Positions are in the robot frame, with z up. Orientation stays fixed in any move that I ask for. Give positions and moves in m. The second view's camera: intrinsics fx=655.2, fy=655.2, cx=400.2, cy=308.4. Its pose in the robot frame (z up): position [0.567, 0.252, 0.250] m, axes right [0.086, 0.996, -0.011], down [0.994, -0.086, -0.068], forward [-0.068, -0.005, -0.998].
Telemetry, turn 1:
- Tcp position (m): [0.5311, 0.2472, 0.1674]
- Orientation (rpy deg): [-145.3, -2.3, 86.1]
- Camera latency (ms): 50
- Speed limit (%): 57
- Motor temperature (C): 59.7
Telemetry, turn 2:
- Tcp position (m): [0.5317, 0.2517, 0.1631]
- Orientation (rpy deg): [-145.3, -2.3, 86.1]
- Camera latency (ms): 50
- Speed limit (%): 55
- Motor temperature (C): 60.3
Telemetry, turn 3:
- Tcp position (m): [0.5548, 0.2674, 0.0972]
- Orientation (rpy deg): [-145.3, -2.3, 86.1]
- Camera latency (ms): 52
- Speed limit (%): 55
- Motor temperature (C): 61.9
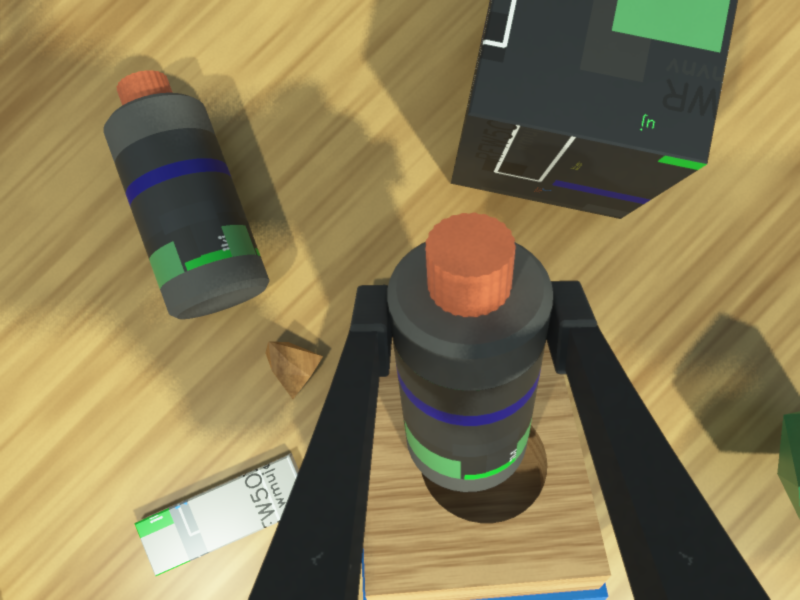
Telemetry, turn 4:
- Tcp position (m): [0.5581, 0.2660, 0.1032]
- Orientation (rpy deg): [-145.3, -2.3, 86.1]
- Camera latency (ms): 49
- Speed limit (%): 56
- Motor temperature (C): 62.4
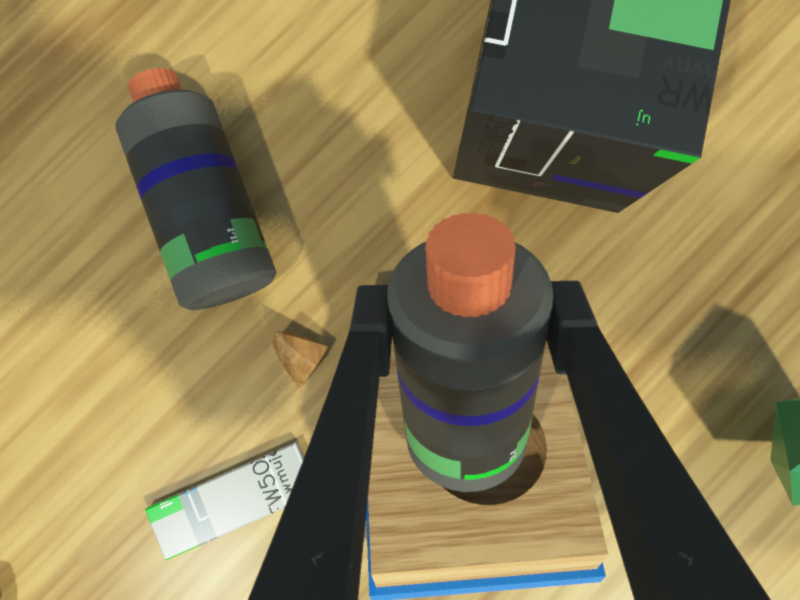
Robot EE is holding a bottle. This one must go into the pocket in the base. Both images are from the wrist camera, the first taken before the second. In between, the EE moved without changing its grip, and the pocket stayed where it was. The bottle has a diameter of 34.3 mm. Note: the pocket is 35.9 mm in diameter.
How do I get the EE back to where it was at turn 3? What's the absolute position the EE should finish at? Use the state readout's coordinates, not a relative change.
[0.5548, 0.2674, 0.0972]

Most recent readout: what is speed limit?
56%

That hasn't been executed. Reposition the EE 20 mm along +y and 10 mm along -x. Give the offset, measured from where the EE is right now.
[-0.0100, 0.0200, 0.0000]

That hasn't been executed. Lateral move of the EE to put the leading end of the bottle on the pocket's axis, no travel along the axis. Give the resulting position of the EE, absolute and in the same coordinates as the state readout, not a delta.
[0.5587, 0.2715, 0.1035]
